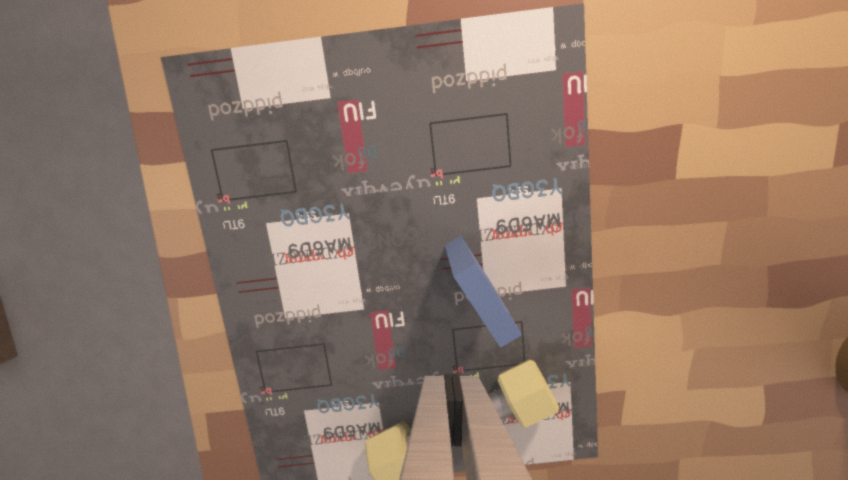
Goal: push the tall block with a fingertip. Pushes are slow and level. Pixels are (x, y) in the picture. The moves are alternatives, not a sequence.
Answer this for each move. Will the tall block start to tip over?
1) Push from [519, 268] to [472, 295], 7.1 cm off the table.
Yes
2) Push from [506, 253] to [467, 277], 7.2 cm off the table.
Yes
